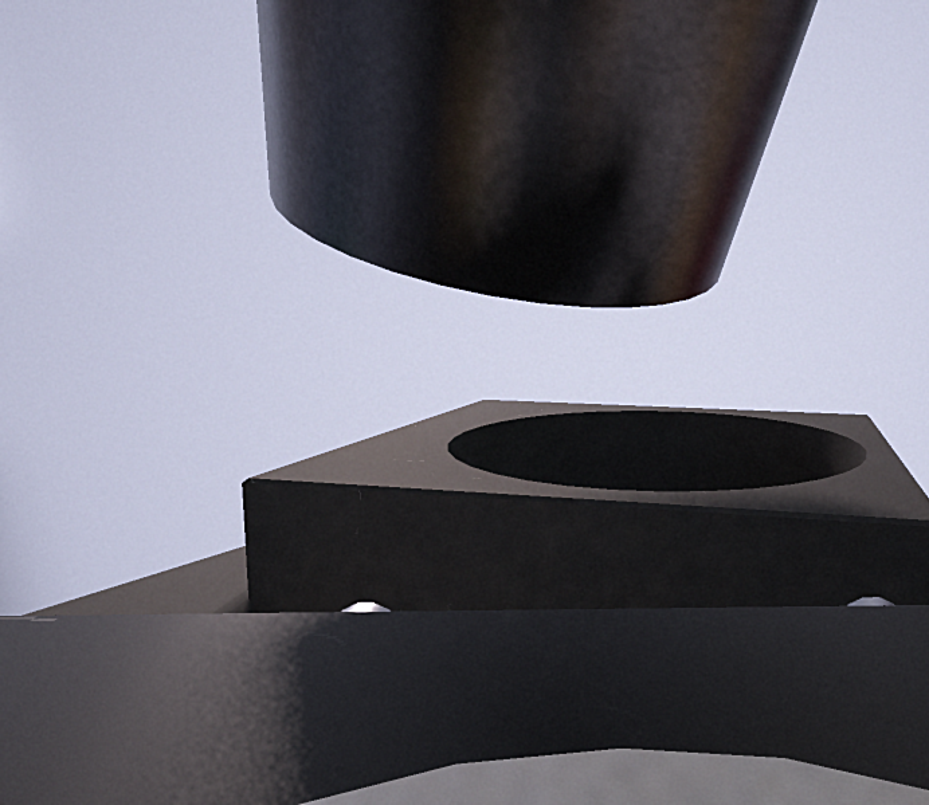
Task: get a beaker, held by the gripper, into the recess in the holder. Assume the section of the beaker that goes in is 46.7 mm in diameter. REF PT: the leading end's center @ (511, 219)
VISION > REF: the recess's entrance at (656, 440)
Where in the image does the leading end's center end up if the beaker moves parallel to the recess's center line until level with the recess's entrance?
(513, 457)
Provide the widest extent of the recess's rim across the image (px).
419 px
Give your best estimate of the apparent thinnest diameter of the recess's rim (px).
80 px
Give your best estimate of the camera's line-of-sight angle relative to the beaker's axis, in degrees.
74.3 degrees
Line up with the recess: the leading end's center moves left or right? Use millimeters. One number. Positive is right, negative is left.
+17
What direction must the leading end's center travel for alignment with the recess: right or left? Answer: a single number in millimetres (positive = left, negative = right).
-17
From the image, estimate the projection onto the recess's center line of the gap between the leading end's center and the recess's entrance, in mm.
26 mm
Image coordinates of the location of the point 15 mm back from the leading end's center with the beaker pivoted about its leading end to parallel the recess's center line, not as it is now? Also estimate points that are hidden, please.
(509, 73)
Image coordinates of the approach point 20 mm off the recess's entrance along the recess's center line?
(659, 281)
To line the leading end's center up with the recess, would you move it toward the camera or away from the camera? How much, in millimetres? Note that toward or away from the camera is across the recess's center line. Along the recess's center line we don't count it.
Away, 10 mm
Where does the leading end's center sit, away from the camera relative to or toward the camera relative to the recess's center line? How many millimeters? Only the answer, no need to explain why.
Toward, 10 mm
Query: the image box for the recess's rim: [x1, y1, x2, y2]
[447, 410, 866, 491]
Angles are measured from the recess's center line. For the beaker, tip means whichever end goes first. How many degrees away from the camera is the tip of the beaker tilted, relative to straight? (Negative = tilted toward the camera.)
20.4°
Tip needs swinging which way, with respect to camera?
Toward the camera.
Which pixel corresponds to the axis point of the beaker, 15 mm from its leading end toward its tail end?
(532, 71)
